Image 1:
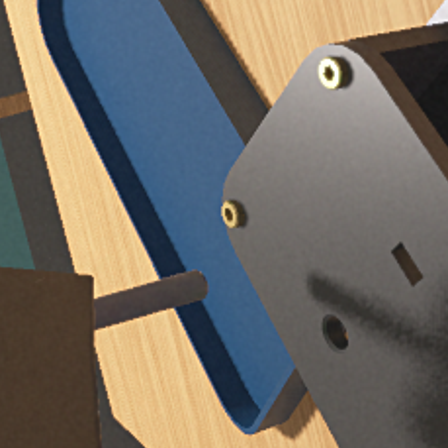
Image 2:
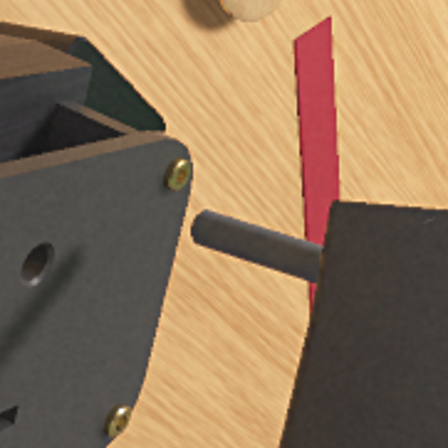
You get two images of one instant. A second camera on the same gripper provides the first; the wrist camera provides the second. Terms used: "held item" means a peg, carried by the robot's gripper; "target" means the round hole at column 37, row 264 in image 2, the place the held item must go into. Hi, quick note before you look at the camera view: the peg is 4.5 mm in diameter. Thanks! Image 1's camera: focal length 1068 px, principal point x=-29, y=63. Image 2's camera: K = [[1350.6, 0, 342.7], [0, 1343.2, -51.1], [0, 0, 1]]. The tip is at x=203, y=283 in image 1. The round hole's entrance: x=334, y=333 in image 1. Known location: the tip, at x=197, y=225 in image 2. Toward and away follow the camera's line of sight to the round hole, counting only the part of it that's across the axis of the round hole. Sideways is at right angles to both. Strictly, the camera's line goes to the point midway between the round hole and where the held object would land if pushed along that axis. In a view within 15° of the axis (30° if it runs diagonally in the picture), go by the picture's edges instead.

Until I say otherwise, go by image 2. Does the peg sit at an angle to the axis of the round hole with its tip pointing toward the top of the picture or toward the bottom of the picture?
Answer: Down

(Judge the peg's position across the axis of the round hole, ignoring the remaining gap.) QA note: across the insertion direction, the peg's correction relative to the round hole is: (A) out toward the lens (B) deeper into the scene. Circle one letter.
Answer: A

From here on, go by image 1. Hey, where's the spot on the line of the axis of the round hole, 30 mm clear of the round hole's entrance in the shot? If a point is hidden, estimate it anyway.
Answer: x=151, y=387

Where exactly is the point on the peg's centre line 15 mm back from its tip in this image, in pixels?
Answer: x=112, y=309

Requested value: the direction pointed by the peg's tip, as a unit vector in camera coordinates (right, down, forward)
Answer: [0.95, -0.21, 0.24]

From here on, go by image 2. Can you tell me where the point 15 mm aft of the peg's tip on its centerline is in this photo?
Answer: x=301, y=259

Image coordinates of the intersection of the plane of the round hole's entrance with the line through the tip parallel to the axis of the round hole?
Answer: x=125, y=190

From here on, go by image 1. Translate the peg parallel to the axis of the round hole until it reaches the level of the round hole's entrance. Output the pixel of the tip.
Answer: x=267, y=266

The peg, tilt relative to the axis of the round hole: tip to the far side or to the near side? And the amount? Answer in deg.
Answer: Near side, 6.7°

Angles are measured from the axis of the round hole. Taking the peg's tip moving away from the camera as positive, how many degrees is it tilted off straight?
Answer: -6.7°
